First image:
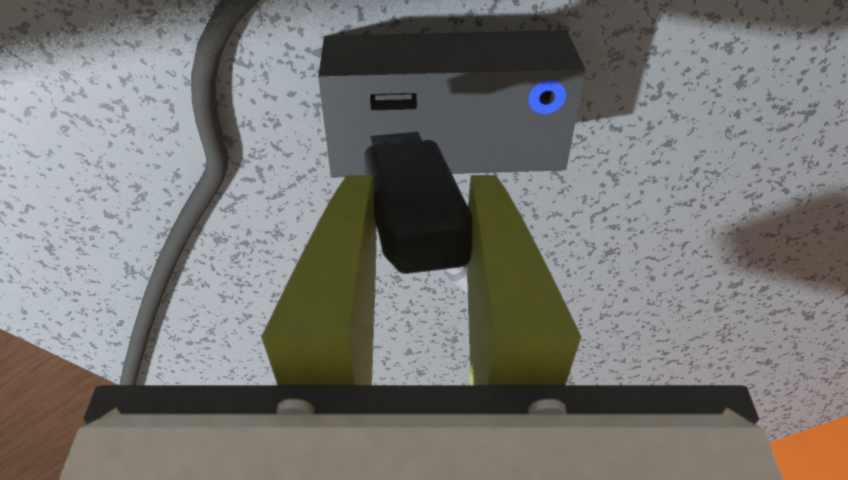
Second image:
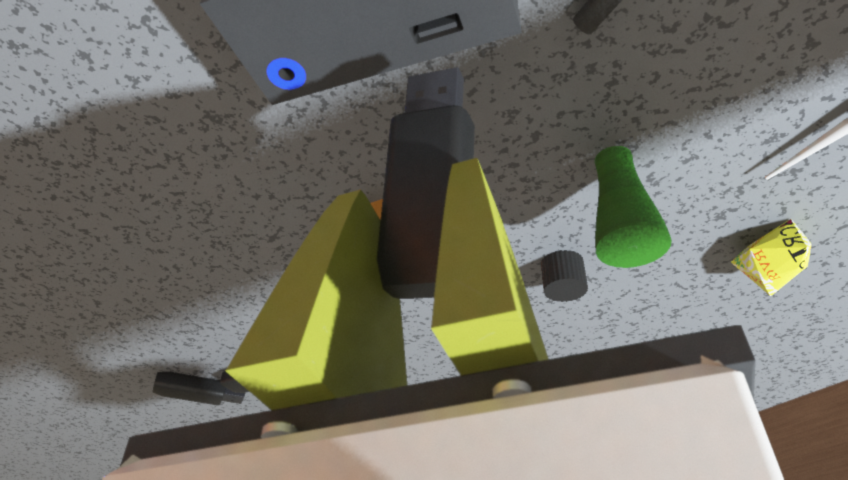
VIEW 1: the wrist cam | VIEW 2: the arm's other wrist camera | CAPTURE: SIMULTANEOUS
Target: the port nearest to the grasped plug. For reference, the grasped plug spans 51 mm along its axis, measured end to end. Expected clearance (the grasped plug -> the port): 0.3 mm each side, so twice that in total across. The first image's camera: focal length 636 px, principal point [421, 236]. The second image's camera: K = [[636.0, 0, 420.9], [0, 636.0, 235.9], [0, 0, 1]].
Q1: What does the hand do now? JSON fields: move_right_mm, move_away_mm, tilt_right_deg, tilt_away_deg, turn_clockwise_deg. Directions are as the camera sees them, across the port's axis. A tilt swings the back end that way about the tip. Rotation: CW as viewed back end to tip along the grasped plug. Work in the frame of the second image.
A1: {"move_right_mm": 0.0, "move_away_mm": 0.2, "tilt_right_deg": 3, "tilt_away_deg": -13, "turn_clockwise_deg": 0}
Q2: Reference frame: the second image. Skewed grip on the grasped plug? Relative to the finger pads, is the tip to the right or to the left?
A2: Right
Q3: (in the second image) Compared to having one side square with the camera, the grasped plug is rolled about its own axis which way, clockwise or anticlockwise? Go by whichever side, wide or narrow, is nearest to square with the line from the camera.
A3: Anticlockwise
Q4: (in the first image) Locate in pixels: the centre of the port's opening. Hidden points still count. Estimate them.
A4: [393, 101]
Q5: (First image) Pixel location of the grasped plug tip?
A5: [394, 141]
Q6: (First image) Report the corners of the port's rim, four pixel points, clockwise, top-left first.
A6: [369, 94], [417, 92], [417, 109], [370, 110]
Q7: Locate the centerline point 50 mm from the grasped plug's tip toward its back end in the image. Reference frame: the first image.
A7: [432, 249]
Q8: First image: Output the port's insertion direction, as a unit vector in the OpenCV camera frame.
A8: [-0.05, -0.68, 0.73]
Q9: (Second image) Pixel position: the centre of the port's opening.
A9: [436, 28]
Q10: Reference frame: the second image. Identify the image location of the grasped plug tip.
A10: [435, 77]
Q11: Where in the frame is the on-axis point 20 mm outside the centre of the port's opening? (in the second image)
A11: [435, 82]
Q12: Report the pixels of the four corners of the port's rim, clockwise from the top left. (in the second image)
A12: [408, 27], [457, 12], [464, 29], [415, 44]
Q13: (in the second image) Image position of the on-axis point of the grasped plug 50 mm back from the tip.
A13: [421, 287]
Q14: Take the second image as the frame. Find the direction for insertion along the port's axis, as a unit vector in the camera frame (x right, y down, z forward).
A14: [0.02, -0.80, 0.60]
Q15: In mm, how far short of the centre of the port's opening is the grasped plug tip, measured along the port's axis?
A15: 18.4 mm
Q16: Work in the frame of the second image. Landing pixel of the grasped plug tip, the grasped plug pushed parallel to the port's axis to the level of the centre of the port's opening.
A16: [436, 28]
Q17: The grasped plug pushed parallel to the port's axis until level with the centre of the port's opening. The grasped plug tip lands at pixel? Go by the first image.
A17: [393, 102]
